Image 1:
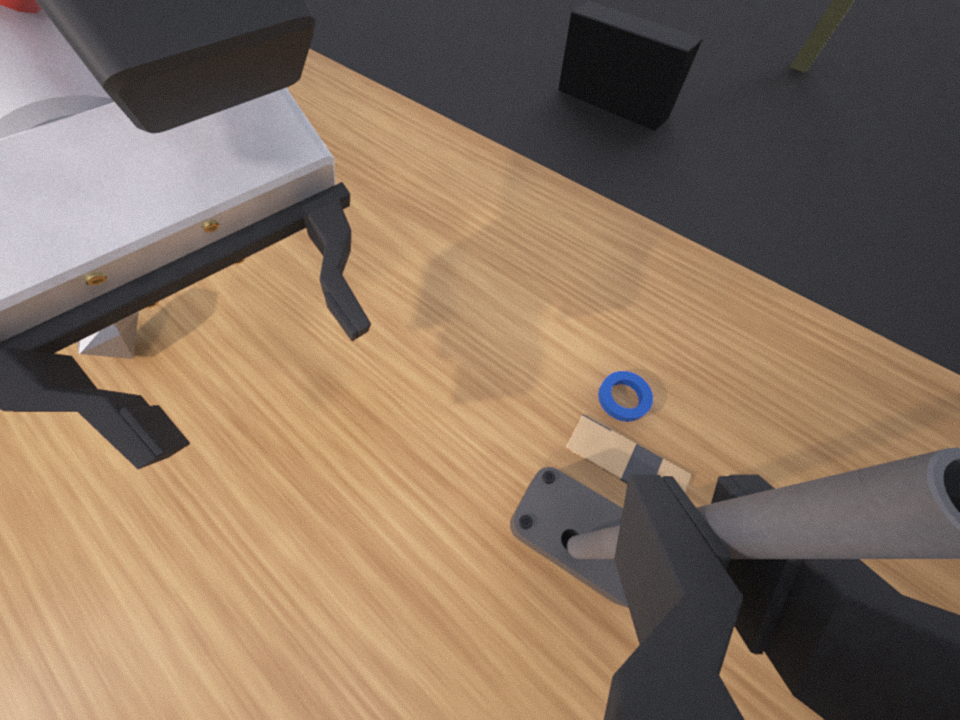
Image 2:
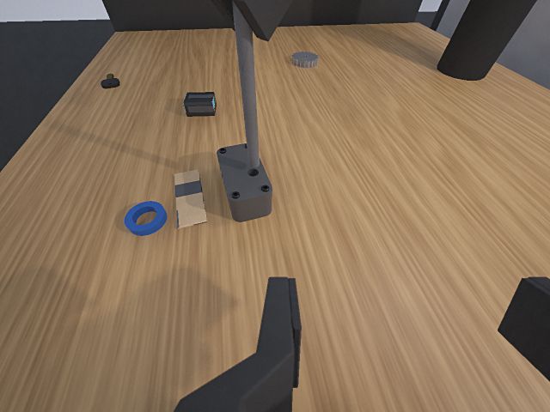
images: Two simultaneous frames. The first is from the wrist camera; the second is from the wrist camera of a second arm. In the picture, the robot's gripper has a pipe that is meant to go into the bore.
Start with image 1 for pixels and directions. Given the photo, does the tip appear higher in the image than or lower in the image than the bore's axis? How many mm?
Lower, 2.8 mm
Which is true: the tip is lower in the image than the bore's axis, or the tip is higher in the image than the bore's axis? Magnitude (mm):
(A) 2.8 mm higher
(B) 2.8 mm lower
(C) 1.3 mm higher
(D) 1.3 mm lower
B
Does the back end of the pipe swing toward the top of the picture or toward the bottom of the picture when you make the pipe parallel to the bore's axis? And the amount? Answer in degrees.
0°
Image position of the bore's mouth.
[571, 539]
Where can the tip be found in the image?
[577, 547]
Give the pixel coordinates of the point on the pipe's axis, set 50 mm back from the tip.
[619, 542]
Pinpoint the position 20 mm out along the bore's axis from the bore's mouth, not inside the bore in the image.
[582, 537]
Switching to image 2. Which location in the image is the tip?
[254, 163]
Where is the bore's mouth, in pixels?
[253, 172]
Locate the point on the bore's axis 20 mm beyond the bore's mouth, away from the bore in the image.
[251, 151]
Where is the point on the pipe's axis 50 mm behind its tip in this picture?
[249, 98]
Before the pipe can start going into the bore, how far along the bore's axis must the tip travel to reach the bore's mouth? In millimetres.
6.2 mm
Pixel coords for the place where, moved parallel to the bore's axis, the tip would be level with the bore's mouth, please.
[254, 170]
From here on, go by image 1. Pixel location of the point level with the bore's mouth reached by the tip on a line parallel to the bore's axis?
[574, 547]
